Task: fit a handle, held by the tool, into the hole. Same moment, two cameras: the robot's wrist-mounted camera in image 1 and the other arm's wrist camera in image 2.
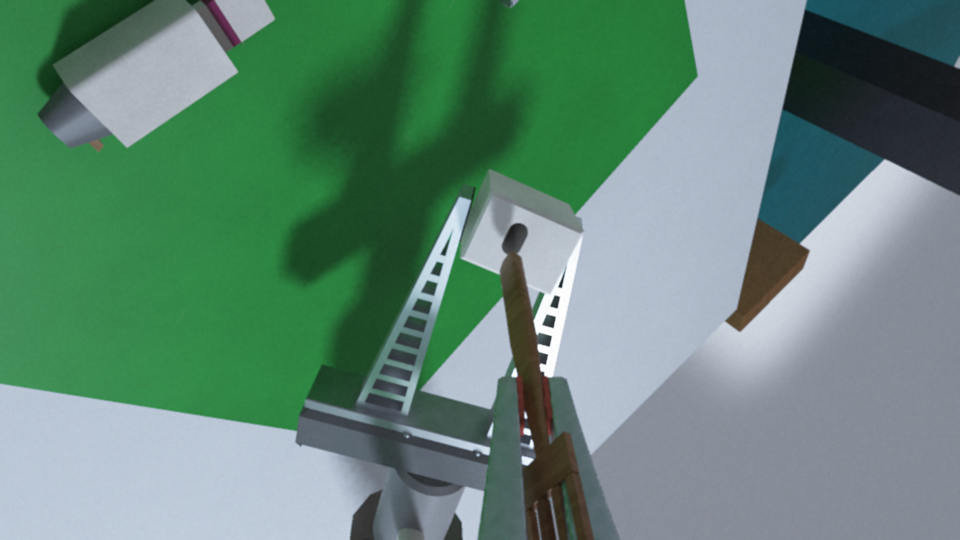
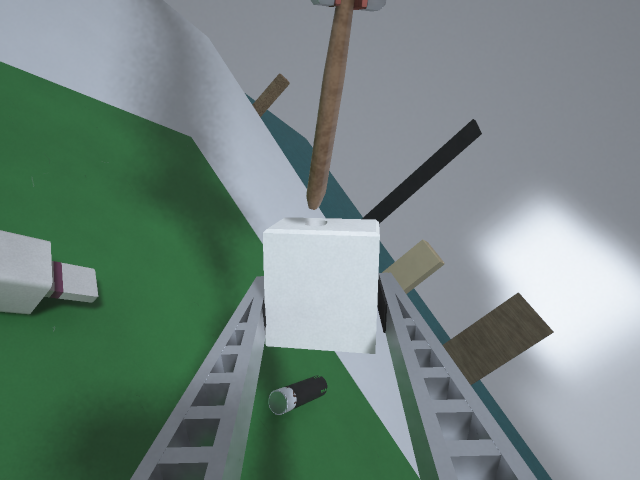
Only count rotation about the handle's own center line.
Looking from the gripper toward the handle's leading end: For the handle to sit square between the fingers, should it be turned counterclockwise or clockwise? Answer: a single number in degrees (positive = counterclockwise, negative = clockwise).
32
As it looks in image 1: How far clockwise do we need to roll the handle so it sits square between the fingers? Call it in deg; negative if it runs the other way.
-32
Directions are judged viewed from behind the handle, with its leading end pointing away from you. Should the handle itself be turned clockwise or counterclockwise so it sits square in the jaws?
Counterclockwise
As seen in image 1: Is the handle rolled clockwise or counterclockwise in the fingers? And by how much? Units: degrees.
32° clockwise
